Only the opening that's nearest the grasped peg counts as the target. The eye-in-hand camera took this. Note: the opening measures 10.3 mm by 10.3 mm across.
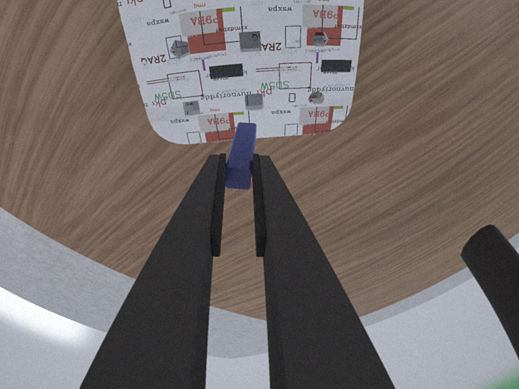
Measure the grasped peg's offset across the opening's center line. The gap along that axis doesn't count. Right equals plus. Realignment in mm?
5 mm
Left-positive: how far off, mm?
5 mm
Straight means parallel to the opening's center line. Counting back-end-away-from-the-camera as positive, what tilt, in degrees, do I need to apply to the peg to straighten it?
11 degrees
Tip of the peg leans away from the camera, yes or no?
Yes
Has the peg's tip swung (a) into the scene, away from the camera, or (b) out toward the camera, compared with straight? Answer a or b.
a
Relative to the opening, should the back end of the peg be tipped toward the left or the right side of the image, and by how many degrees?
Toward the right side, 6 degrees
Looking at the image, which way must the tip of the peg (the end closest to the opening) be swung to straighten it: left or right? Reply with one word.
left
